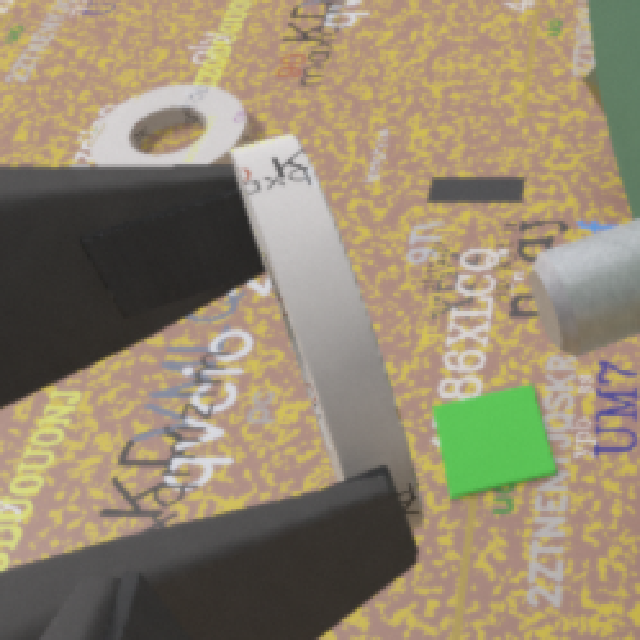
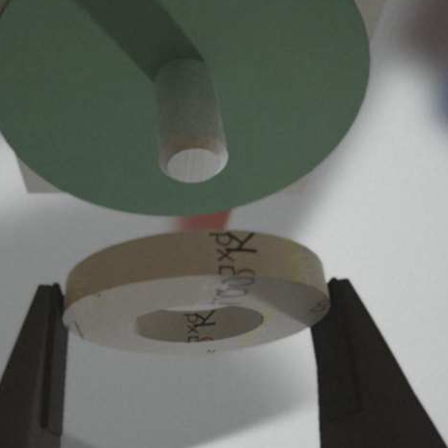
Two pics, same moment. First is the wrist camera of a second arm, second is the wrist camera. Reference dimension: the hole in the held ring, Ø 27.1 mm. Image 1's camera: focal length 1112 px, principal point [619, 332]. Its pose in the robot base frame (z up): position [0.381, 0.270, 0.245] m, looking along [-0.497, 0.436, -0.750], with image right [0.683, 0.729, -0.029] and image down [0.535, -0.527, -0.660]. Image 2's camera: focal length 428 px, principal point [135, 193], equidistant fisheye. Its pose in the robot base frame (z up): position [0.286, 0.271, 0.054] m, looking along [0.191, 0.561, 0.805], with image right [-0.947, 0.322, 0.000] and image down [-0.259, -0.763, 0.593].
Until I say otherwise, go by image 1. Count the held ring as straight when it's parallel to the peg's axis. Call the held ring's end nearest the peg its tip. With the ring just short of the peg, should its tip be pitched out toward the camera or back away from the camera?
Out toward the camera
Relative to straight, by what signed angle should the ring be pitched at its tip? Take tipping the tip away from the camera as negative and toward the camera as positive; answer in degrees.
+2.1°
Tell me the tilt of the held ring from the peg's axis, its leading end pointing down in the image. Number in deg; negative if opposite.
1.3
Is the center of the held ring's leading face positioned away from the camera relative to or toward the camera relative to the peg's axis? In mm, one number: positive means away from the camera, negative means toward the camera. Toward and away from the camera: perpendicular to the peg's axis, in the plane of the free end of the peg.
-6.7
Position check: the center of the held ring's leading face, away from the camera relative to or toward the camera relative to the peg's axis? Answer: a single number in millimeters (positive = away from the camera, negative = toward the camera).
-6.7
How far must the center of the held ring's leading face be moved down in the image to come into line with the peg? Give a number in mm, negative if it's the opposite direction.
5.4
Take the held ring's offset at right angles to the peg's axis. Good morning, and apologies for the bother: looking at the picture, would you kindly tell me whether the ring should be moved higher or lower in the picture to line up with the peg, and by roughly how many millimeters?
Lower, by 5.4 mm
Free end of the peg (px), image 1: [545, 309]
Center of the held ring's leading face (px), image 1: [355, 333]
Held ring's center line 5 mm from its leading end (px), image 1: [318, 345]
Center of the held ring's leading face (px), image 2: [195, 290]
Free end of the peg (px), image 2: [193, 166]
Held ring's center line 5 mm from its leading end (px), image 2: [196, 313]
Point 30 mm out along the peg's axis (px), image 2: [205, 290]
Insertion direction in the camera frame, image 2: [0.00, -0.81, 0.59]
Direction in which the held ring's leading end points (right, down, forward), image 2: [0.01, -0.83, 0.56]
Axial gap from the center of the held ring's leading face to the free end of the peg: 26.4 mm
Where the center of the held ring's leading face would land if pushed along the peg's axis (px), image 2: [187, 189]
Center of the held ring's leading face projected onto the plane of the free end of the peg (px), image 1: [541, 270]
